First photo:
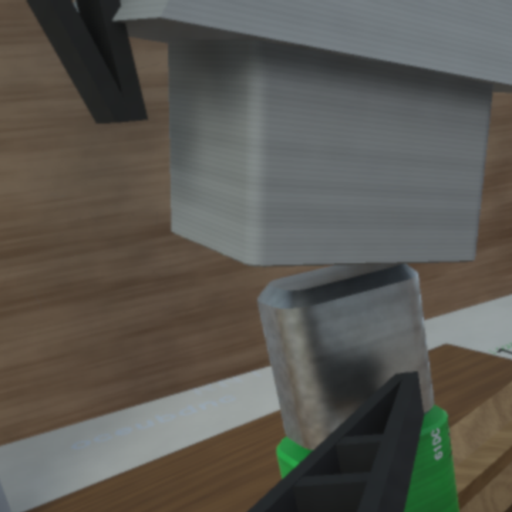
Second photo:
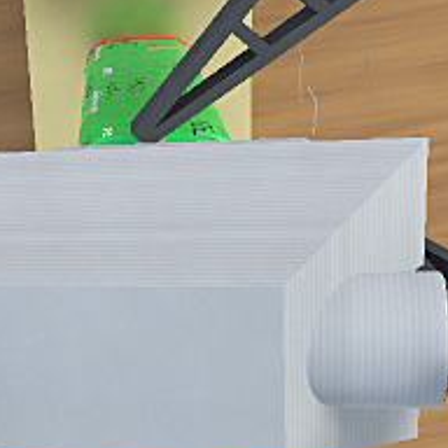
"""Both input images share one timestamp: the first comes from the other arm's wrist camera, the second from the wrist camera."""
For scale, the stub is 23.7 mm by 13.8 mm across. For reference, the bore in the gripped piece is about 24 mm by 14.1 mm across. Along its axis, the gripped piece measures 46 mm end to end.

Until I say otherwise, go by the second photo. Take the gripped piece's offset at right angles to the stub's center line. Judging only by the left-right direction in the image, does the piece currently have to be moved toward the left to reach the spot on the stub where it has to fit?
Yes
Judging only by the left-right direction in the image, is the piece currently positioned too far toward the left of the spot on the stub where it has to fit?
No
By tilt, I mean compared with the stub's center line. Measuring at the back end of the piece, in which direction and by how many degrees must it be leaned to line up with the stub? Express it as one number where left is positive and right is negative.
-11°
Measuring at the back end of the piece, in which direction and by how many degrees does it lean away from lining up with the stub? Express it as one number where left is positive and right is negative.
+11°
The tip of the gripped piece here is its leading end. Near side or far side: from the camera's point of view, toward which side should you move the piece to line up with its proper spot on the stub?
Far side
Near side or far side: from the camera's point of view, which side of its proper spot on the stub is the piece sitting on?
Near side
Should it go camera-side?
No.
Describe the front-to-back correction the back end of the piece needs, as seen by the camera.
Leaning away from the camera
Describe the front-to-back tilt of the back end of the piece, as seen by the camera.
Leaning toward the camera
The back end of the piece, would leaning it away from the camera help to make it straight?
Yes
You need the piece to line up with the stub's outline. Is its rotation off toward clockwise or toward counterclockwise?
It's off toward counterclockwise.
